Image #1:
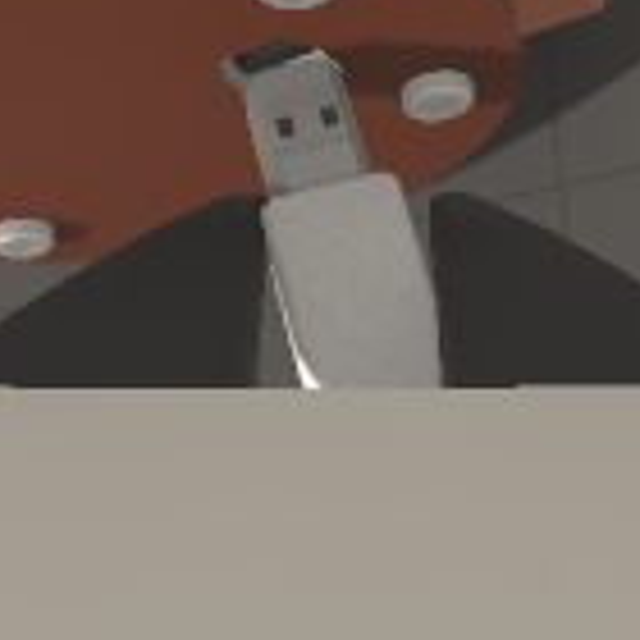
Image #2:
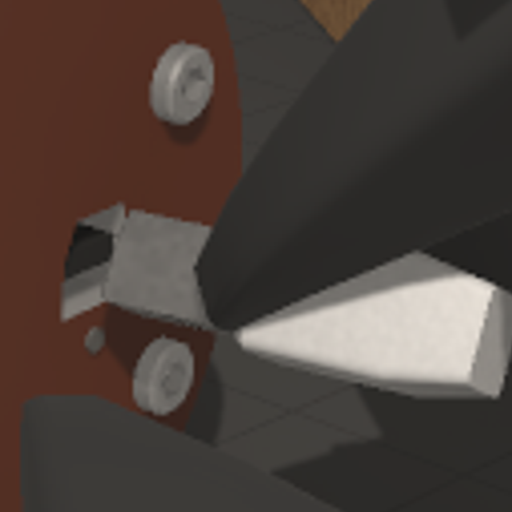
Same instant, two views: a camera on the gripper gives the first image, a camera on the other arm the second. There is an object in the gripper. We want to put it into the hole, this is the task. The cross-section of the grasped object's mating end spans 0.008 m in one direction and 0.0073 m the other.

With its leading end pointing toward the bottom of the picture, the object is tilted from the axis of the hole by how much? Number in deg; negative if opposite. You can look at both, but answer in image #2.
4
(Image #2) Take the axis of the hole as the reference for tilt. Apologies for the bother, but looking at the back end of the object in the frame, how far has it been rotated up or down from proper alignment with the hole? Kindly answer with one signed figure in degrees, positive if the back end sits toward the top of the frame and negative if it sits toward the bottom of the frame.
+4°
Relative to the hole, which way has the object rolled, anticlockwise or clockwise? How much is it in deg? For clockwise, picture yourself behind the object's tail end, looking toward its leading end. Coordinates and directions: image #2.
clockwise, 28°
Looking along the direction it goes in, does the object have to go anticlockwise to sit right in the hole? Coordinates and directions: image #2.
Yes
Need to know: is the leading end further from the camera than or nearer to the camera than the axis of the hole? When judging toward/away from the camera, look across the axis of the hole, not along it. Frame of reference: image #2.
further
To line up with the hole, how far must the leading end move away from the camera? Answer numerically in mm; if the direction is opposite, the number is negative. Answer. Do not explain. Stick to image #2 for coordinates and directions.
-1.2
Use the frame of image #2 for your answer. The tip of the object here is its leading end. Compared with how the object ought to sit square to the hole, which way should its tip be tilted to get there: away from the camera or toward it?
Away from the camera
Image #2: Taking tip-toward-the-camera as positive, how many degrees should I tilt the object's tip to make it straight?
-8 degrees
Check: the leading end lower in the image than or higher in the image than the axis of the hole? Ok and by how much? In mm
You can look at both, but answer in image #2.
higher, 0.6 mm
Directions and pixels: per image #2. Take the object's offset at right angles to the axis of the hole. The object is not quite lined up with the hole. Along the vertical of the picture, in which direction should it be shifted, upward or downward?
Downward
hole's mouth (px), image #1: (275, 67)
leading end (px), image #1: (292, 86)
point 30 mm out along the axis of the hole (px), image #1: (316, 418)
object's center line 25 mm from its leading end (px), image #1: (373, 361)
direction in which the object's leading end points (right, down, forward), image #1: [-0.25, -0.86, 0.44]
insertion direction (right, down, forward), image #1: [-0.11, -0.92, 0.38]
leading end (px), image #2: (130, 261)
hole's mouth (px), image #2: (97, 259)
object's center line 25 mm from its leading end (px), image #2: (434, 329)
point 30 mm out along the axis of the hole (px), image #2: (432, 362)
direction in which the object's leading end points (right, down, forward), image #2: [-0.84, -0.23, 0.49]
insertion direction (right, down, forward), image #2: [-0.74, -0.29, 0.60]
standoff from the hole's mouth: 2.2 mm
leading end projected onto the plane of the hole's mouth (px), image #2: (107, 254)
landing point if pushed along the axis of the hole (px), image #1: (289, 62)
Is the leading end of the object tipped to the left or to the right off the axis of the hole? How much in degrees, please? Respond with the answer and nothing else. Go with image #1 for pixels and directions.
left, 8°
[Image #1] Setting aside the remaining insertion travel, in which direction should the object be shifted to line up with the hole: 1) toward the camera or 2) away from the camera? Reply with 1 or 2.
2
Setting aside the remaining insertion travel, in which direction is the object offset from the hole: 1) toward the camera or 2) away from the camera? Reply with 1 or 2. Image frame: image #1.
1
